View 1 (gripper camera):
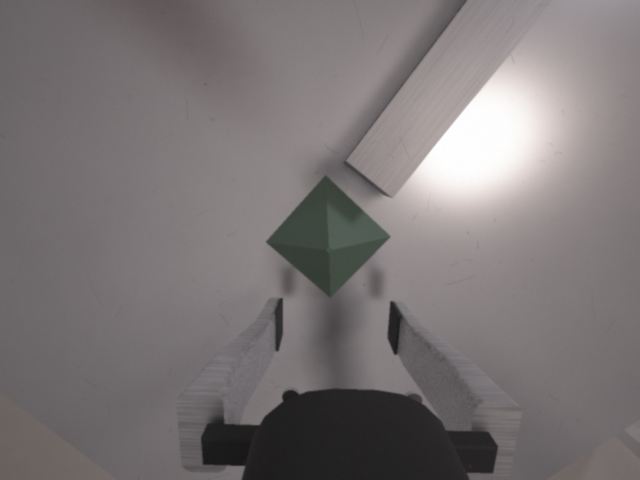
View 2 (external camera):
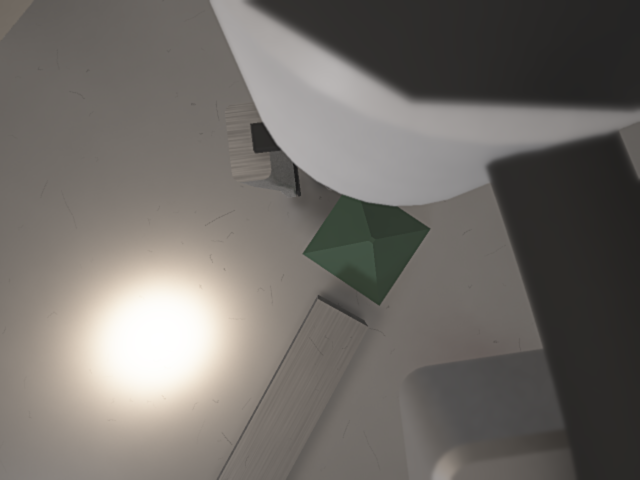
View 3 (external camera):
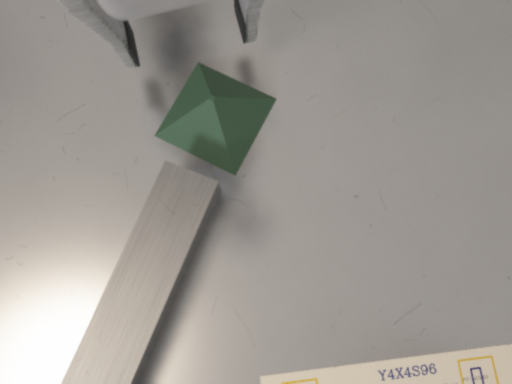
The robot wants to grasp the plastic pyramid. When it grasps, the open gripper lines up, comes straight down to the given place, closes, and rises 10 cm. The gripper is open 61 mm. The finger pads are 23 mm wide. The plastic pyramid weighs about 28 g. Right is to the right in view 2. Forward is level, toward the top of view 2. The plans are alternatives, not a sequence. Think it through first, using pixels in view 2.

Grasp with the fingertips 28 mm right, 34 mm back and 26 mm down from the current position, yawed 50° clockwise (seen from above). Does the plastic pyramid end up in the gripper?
Open fingertips: [359, 197] and [432, 266]
Their height above the table: 2 mm
Way in: a finger hits the plastic pyramid at [359, 196].
Answer: No

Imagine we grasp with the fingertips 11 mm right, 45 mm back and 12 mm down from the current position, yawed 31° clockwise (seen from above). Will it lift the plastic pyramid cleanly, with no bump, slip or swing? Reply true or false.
Open fingertips: [323, 228] and [420, 271]
Their height above the table: 16 mm
Way in: clear.
The fingers overlap it by 12 mm from their tips.
They meet a corner or a slope.
That's too steep for friction to hold.
Answer: false
